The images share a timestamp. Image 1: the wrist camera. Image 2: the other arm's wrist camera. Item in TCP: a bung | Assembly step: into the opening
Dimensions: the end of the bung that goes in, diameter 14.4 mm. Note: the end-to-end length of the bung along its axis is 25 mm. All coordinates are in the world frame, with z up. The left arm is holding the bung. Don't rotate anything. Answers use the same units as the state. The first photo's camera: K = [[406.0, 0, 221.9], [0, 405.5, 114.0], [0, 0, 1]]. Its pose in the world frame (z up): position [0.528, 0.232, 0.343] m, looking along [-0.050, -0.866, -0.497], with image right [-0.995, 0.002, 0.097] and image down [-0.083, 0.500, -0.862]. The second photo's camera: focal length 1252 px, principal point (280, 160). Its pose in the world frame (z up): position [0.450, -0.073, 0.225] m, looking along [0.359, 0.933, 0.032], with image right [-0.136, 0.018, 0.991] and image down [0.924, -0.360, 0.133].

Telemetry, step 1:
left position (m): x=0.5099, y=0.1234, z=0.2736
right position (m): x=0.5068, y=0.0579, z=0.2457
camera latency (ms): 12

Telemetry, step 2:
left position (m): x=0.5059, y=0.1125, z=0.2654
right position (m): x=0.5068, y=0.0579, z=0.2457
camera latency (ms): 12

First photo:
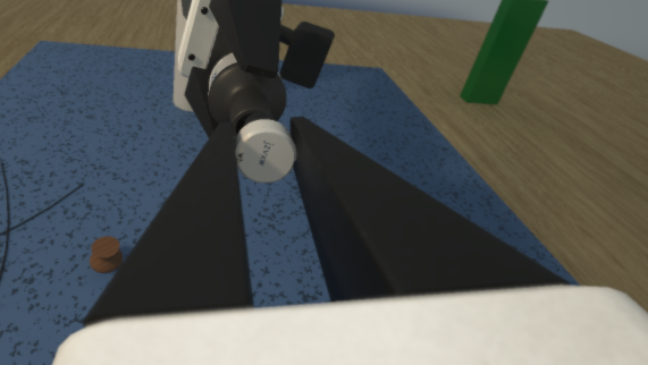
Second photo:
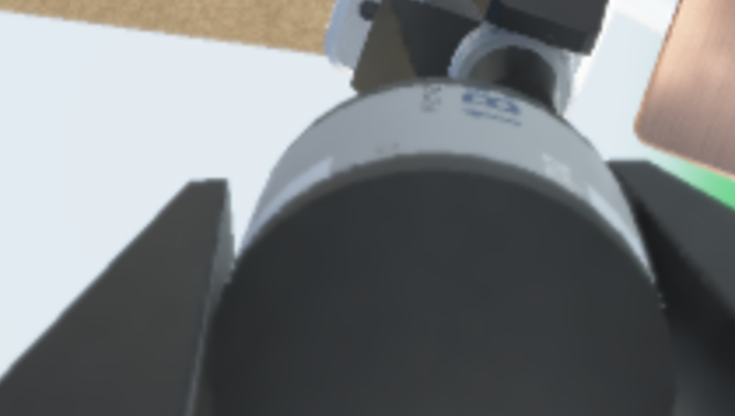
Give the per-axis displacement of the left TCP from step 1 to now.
x=-0.0040, y=-0.0109, z=-0.0082

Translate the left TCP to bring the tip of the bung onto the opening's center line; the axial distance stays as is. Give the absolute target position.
x=0.5057, y=0.1137, z=0.2551
